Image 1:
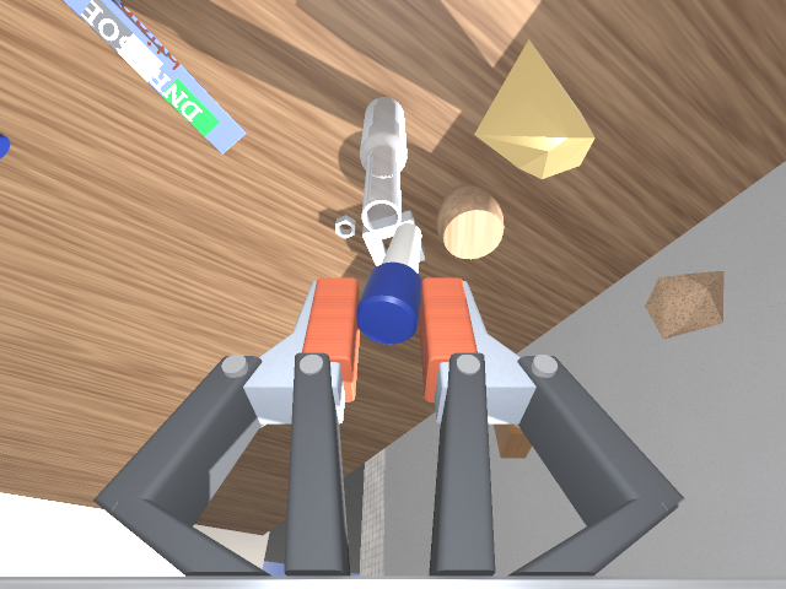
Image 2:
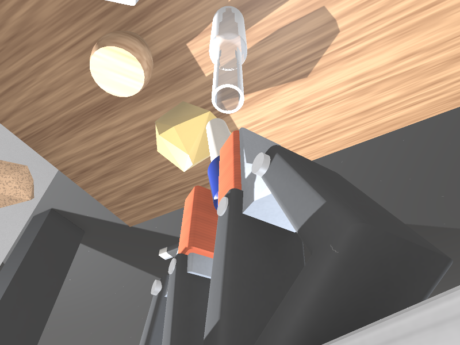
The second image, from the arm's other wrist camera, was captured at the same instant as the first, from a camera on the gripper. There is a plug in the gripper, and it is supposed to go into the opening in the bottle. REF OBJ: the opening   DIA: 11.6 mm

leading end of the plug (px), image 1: (408, 235)
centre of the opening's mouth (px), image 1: (381, 217)
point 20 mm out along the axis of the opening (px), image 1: (380, 251)
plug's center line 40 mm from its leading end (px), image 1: (389, 306)
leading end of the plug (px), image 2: (216, 127)
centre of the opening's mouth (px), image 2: (227, 99)
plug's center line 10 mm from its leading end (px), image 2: (220, 139)
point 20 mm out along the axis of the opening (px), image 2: (227, 125)
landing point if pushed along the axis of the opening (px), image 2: (217, 114)
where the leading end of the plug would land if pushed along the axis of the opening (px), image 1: (407, 219)
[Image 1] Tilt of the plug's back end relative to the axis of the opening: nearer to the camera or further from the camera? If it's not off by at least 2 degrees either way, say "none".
nearer
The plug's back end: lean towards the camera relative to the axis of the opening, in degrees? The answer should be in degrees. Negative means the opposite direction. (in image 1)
7
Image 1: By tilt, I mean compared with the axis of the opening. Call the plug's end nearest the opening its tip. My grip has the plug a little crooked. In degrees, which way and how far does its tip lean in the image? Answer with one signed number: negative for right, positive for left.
-9°
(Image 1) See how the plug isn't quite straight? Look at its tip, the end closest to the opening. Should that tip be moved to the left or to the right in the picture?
Left
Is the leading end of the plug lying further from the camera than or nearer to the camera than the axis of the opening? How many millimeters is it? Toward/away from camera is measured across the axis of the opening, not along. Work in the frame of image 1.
further, 0.6 mm
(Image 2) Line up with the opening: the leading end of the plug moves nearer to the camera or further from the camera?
nearer
